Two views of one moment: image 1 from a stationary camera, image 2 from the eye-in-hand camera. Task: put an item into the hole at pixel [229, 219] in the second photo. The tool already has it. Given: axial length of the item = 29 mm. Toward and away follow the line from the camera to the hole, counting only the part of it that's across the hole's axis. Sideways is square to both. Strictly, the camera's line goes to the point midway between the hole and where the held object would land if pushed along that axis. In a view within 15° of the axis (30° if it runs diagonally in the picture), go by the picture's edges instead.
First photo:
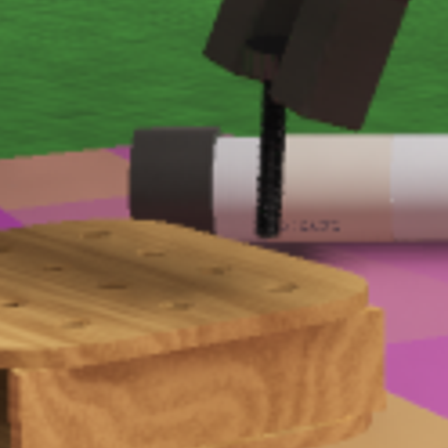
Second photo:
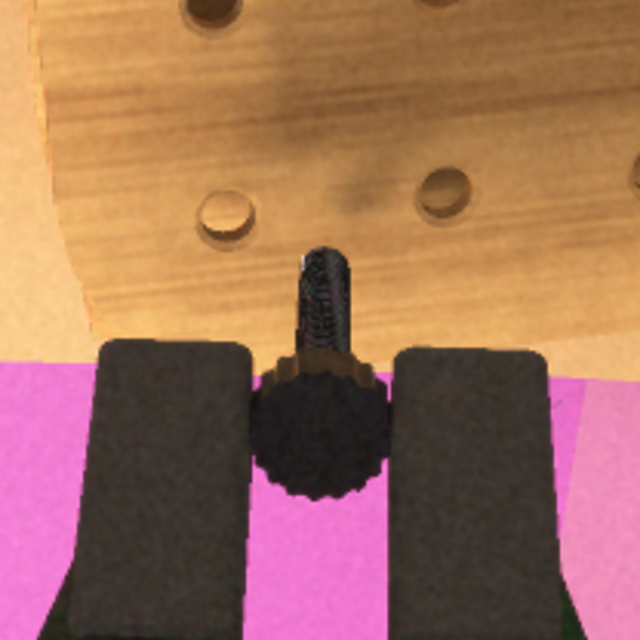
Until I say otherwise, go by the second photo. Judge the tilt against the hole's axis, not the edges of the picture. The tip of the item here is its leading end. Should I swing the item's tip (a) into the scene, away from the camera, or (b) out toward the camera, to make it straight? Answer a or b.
b
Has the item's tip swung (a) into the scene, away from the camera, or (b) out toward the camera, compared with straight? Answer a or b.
a
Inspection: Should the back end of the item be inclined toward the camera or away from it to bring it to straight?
The back end should be inclined 5° away from the camera.
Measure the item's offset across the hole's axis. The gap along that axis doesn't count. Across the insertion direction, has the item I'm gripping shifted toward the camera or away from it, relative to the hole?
It has shifted away from the camera.
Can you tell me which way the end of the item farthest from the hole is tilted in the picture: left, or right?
Left
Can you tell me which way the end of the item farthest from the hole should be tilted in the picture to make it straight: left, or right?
Right
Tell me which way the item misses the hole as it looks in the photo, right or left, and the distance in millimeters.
Right, 5.3 millimeters
